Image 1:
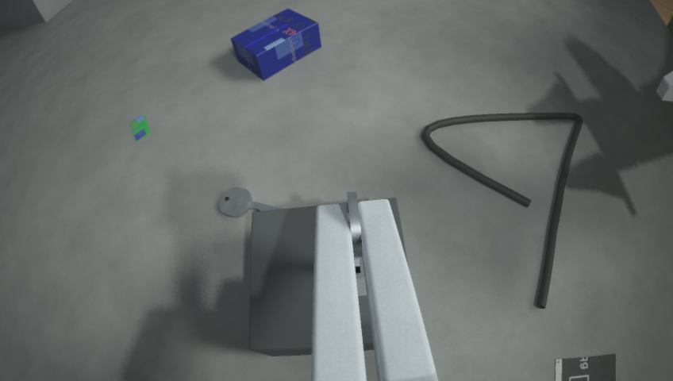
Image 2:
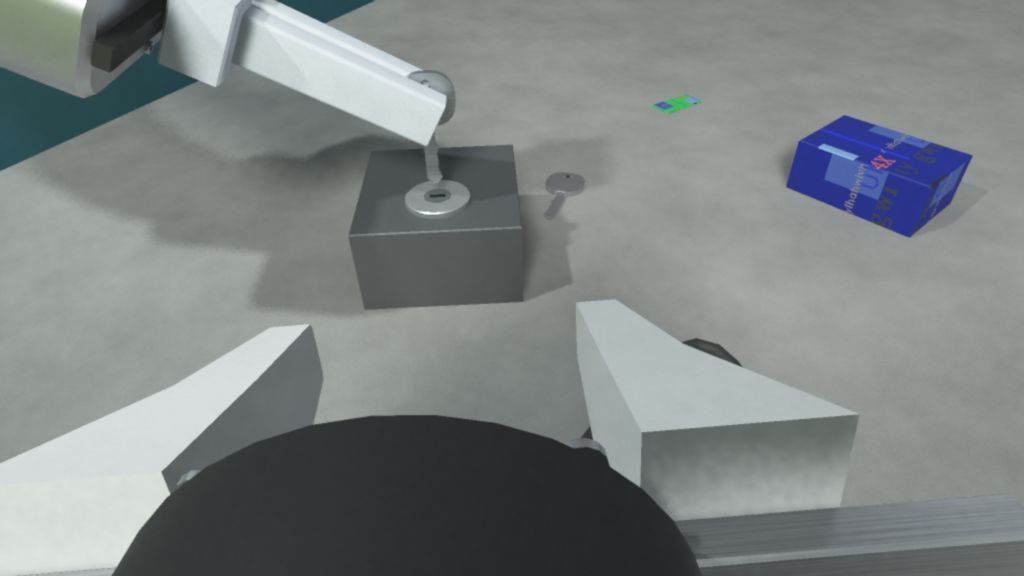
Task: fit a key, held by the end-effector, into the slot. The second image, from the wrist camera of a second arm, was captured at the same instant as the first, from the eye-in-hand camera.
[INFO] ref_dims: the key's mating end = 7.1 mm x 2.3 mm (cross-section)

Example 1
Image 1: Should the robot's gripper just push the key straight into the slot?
Yes. It's lined up and straight, so guide it straight in.
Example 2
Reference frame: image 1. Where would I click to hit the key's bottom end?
[356, 261]
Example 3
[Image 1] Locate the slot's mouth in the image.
[357, 266]
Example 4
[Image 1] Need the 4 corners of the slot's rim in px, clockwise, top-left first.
[353, 259], [359, 258], [360, 273], [355, 273]
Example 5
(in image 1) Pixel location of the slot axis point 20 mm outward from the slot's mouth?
[356, 252]
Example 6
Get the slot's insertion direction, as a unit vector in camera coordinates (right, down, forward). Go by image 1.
[0.07, 0.50, 0.86]
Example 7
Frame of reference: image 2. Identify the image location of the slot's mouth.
[437, 195]
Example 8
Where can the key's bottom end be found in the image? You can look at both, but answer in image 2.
[435, 182]
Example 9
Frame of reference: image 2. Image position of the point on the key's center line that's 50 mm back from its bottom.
[425, 76]
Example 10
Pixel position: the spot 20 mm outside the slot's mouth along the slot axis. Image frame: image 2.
[433, 157]
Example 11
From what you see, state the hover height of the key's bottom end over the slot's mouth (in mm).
7.4 mm
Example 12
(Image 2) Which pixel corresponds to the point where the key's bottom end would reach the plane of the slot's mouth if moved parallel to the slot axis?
[437, 195]
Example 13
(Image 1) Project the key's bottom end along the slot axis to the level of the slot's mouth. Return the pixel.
[357, 266]
